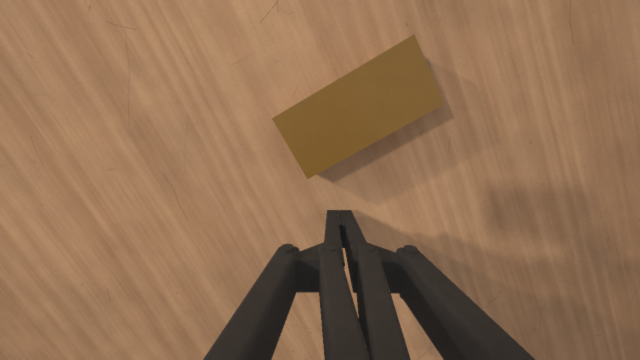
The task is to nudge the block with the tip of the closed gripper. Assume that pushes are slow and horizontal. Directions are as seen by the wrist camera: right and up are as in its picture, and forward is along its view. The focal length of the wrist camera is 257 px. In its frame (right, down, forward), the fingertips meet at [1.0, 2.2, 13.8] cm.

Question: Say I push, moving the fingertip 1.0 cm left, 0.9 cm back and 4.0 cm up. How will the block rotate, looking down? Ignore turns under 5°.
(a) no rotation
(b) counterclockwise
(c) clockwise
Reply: c

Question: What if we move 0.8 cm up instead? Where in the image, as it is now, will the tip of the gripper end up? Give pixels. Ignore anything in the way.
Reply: [338, 205]

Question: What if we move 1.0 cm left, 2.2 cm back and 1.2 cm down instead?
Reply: [320, 255]
